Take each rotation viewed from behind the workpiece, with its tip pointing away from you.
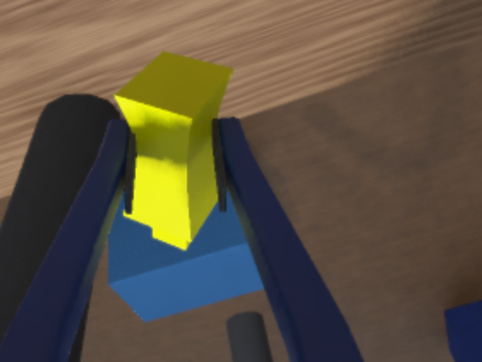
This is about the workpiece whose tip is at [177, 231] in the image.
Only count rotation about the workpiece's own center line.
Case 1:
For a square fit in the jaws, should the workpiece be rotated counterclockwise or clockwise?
Counterclockwise
